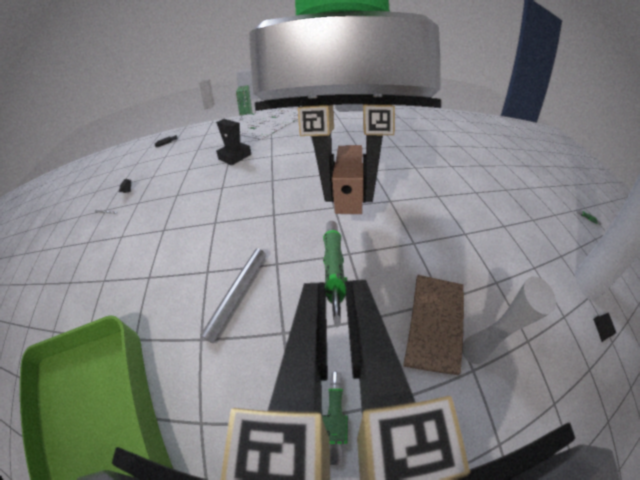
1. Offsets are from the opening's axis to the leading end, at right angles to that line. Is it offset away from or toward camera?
Toward

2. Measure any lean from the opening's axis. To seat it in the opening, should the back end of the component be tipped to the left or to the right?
left

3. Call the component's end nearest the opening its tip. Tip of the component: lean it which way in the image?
Right

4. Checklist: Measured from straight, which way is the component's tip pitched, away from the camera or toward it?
The tip is pitched 9° away from the camera.

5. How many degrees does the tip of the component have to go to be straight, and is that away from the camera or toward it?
9°, toward the camera

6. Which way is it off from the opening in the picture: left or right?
Left

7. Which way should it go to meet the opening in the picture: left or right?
Right
